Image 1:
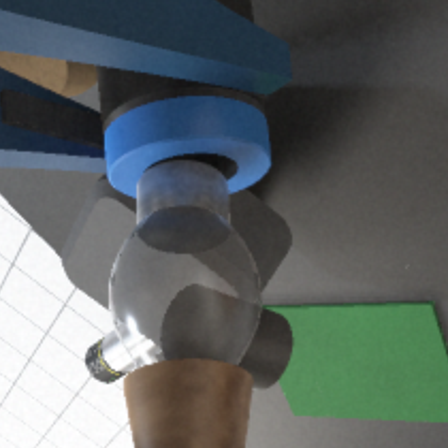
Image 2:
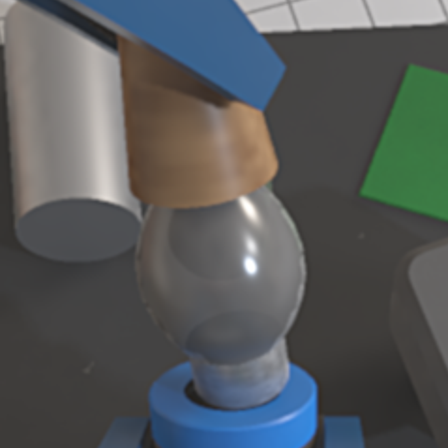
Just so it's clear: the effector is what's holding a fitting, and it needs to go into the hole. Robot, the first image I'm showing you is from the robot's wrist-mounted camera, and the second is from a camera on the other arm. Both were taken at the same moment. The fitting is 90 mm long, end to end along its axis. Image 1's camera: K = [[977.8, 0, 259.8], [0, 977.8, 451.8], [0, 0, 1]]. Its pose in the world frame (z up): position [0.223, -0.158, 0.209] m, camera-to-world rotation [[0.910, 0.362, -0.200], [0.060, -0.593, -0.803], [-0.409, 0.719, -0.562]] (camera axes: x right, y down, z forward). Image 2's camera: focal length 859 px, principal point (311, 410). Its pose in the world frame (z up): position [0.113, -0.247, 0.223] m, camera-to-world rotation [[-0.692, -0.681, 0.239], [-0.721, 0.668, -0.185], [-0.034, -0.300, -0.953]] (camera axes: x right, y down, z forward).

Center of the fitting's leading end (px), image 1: (182, 185)
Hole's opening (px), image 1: (190, 172)
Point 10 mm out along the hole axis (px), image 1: (197, 228)
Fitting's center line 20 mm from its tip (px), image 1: (185, 288)
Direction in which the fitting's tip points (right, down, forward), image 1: [-0.05, -0.95, 0.29]
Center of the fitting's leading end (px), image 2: (242, 380)
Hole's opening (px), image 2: (233, 388)
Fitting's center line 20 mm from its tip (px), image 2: (223, 278)
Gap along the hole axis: 1.7 mm
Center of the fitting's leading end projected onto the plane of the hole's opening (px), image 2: (243, 389)
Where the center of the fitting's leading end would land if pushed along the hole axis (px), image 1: (181, 175)
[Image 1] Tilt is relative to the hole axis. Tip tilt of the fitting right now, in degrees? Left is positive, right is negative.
-4°
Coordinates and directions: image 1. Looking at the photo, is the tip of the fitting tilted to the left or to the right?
To the right.
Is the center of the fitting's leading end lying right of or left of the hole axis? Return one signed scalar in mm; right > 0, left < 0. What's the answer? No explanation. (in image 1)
-1.6
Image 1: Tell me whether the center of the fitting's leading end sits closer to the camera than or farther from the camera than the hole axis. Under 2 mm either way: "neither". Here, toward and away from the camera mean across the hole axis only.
neither
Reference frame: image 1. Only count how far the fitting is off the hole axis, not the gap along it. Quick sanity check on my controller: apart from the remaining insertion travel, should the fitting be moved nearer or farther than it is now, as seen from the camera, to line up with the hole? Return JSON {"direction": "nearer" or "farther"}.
{"direction": "nearer"}
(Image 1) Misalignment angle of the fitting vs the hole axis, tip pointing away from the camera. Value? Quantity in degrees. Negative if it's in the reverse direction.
12
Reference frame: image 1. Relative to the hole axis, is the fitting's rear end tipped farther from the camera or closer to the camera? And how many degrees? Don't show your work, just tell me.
12 degrees closer
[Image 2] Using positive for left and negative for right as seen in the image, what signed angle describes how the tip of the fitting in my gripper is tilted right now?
-7°
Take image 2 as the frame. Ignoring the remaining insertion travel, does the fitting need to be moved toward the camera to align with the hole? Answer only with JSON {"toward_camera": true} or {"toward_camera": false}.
{"toward_camera": false}
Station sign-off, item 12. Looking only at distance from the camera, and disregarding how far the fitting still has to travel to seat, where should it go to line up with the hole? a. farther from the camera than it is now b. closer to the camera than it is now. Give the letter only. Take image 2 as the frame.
a
